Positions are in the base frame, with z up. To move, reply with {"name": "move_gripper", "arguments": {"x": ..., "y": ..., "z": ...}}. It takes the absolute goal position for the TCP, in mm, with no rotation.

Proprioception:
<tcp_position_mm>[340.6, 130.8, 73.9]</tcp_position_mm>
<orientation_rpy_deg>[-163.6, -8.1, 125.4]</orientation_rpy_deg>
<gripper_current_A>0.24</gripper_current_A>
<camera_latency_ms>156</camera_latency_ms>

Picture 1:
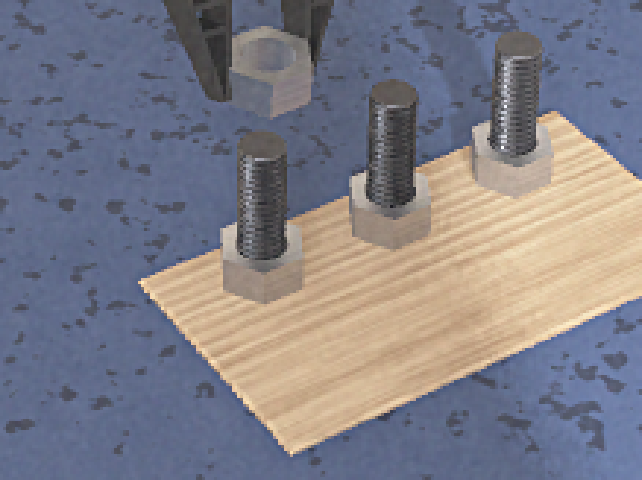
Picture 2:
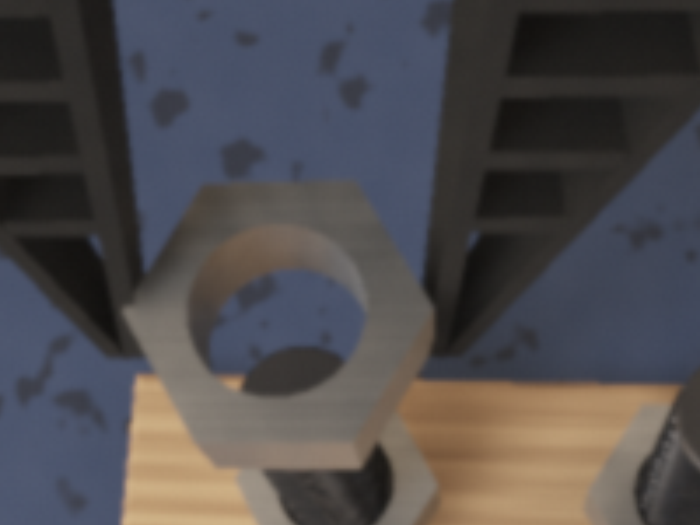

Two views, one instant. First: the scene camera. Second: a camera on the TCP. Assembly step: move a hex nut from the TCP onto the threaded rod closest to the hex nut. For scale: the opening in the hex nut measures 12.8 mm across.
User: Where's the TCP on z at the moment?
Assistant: 73.9 mm
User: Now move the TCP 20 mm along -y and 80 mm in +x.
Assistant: {"name": "move_gripper", "arguments": {"x": 420.6, "y": 110.8, "z": 73.9}}
